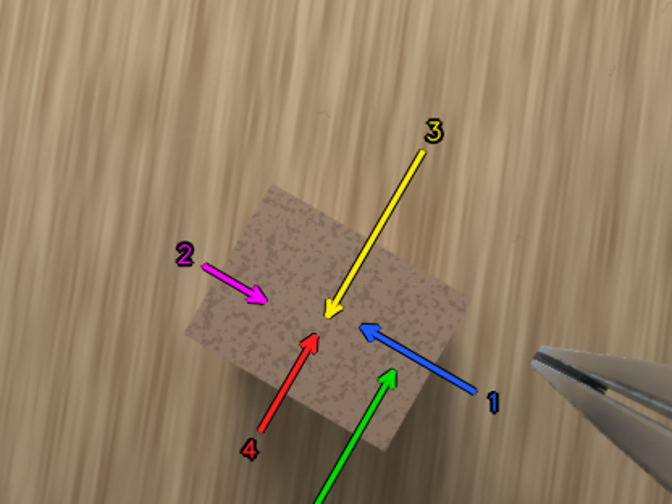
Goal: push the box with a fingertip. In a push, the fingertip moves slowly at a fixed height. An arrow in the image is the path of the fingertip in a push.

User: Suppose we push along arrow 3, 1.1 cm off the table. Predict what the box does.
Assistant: It slides along with almost no turn.
